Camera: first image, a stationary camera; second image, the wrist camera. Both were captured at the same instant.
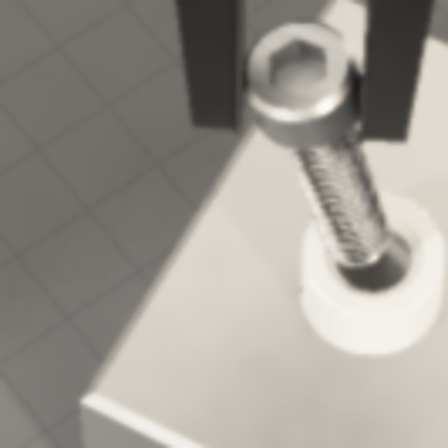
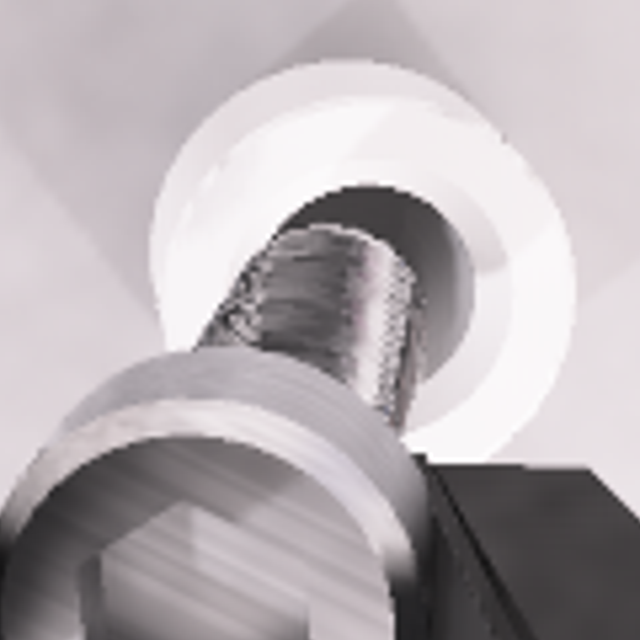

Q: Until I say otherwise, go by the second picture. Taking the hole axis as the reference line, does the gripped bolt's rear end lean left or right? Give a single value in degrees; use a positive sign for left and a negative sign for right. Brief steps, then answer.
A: Tip at (327, 320)
30 mm back along its center line: (256, 483)
If it were straight, that would be at (406, 490)
The difference has a component of 148.2 px left
At about 25.39 px/mm, that's 148.2 / 25.39 = 5.8 mm
Its rear end leans asin(5.8 / 30) = 11° that way, so its tip points right
=> 11
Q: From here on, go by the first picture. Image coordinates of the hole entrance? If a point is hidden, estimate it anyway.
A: (373, 252)
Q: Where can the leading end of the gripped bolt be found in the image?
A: (357, 237)
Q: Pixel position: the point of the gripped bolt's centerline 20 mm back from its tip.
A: (333, 169)
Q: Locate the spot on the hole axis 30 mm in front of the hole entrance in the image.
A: (381, 152)
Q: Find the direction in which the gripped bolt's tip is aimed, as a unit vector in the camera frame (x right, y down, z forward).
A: [0.17, 0.52, 0.84]
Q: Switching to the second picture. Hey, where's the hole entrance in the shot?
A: (369, 300)
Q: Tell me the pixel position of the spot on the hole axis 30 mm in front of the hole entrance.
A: (454, 460)
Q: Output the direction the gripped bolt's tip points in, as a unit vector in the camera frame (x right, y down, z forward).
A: [0.23, -0.20, 0.95]
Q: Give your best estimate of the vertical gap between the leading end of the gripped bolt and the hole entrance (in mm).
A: 4.5
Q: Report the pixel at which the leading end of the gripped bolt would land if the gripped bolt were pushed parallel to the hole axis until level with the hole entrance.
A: (318, 300)
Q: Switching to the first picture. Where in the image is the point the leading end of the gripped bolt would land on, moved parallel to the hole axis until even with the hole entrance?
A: (356, 251)
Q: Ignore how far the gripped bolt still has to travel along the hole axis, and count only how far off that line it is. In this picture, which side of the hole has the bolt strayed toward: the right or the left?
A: It has strayed toward the left.
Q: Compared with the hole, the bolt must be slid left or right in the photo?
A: Right
